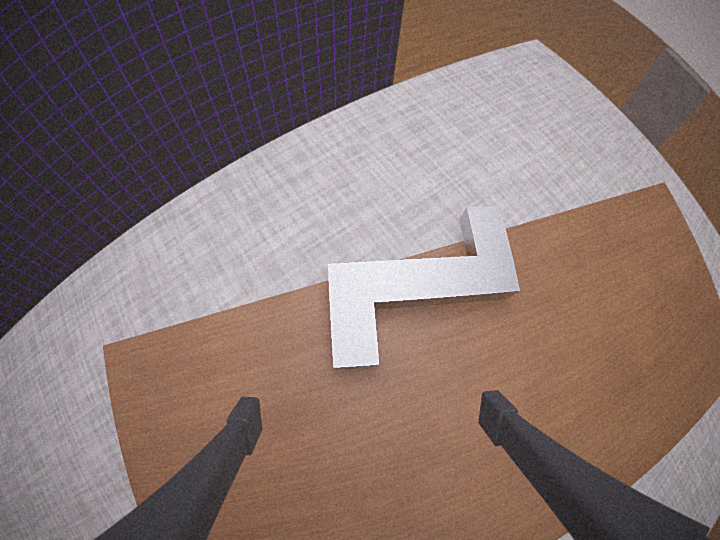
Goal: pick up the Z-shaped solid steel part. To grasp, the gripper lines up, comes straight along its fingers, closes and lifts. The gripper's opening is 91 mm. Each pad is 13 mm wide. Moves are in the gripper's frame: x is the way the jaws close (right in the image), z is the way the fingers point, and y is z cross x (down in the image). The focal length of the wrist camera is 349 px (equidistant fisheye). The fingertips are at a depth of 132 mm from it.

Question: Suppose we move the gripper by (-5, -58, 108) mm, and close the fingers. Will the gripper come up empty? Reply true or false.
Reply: true

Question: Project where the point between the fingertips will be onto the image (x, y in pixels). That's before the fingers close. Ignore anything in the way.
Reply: (354, 257)
